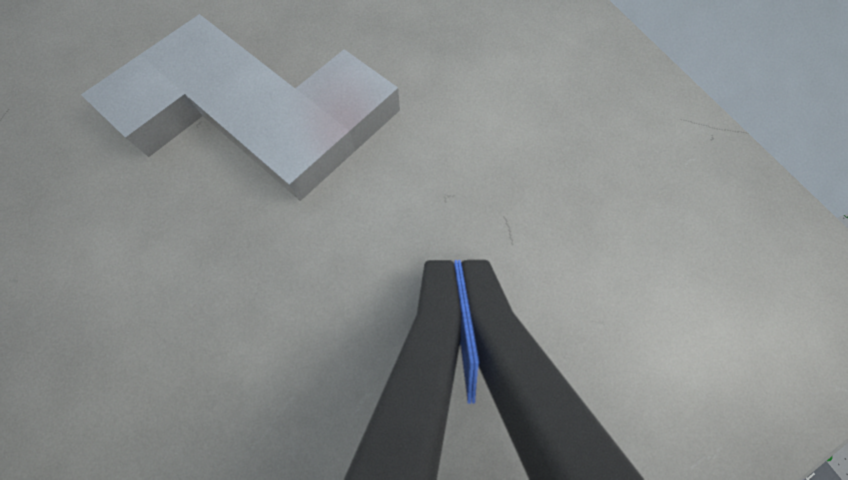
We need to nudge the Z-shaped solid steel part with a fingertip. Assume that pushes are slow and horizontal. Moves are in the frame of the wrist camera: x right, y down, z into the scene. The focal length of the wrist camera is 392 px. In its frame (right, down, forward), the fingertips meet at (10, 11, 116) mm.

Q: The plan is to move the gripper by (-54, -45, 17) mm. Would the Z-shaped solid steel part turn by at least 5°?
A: No

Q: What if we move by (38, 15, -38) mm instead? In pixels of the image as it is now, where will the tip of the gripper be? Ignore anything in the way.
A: (661, 372)

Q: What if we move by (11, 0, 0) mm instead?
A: (493, 277)

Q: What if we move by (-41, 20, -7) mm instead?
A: (309, 352)
